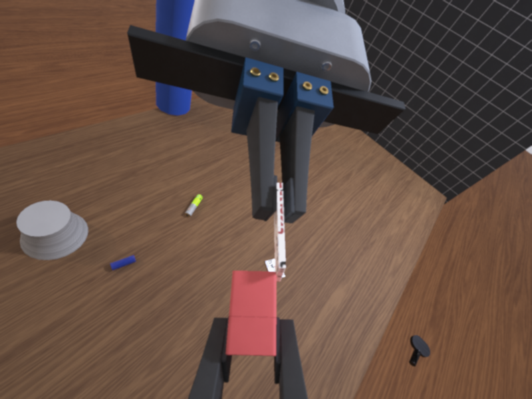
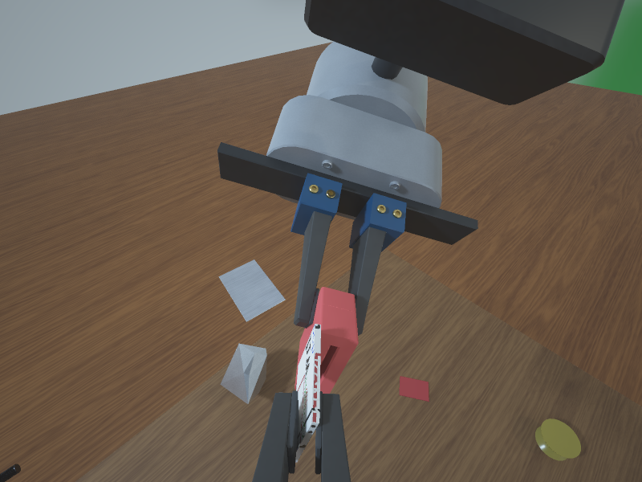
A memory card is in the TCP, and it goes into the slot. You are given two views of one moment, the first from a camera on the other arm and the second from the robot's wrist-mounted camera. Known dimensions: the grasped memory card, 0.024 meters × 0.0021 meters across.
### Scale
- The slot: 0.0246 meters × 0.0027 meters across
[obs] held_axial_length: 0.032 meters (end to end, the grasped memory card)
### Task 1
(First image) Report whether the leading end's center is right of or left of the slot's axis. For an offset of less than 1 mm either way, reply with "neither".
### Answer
Right
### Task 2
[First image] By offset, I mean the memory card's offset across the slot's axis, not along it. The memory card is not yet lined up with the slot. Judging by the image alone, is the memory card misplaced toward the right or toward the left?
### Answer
Toward the right
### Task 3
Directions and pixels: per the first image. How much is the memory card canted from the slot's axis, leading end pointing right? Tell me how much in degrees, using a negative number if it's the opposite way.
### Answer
1
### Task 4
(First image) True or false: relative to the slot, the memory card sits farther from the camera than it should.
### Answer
False
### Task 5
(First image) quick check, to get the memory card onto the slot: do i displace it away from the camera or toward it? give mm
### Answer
away from the camera, 10 mm
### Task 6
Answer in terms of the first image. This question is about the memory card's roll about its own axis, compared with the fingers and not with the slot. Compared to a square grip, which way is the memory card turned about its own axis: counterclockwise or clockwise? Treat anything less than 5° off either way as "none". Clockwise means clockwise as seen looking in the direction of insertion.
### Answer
Clockwise
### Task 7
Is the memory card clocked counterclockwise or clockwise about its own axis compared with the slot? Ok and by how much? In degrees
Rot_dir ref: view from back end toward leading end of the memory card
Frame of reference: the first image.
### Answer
Counterclockwise, 1°
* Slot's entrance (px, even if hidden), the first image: (255, 280)
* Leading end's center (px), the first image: (279, 275)
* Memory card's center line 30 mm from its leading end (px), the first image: (277, 201)
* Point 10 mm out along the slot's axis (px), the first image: (256, 255)
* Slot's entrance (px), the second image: (324, 367)
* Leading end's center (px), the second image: (309, 345)
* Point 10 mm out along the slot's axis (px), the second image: (323, 392)
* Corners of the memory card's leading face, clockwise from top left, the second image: (315, 323), (321, 324), (303, 365), (298, 364)
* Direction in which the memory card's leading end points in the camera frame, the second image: [0.01, -0.55, 0.84]
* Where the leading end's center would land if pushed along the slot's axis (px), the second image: (309, 345)
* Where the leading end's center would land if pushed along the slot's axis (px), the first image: (279, 276)
